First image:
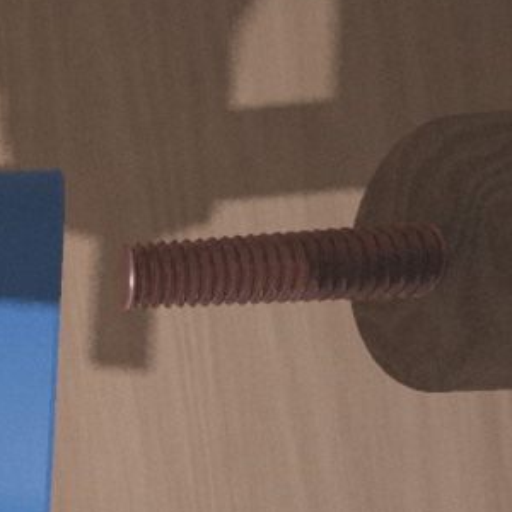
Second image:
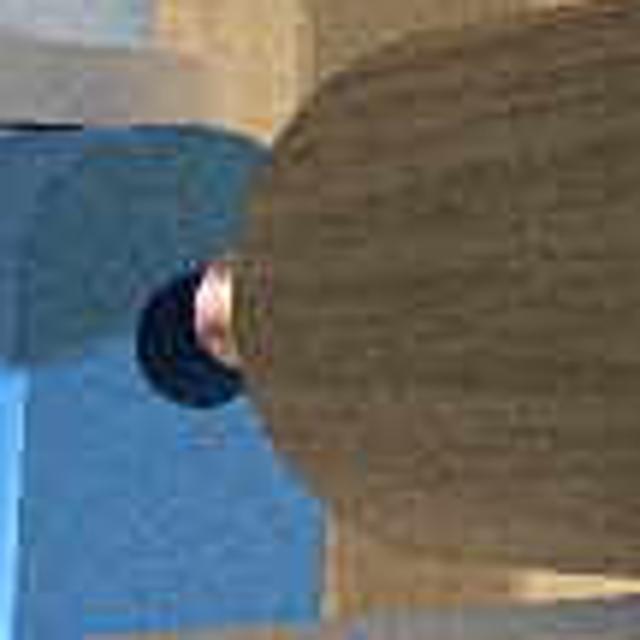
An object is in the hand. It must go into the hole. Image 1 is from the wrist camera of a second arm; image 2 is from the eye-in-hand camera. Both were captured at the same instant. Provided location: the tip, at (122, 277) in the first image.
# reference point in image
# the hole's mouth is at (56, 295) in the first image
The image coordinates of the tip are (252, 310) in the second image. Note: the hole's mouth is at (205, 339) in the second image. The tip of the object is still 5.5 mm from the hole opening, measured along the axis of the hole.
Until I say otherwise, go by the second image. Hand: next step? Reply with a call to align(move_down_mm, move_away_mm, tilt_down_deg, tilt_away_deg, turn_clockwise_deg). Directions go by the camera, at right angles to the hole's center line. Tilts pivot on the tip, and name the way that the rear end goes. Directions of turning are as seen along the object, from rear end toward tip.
align(1.7, 0.2, 5, 0, 0)
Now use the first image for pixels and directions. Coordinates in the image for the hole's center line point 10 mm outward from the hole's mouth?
(177, 298)
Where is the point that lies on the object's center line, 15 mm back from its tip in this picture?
(318, 265)
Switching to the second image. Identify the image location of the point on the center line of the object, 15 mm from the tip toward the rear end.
(404, 300)
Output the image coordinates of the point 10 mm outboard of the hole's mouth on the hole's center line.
(290, 352)
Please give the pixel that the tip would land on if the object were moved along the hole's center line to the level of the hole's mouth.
(207, 304)
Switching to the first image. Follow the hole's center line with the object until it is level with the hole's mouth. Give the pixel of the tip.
(57, 276)
